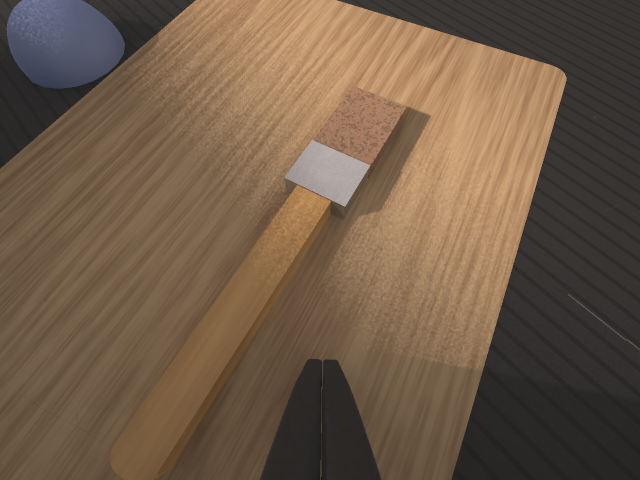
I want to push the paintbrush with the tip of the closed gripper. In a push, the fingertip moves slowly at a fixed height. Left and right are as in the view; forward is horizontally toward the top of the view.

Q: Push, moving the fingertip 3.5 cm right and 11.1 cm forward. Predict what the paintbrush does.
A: It slides along with almost no turn.

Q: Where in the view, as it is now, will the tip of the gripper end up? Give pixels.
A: (388, 140)
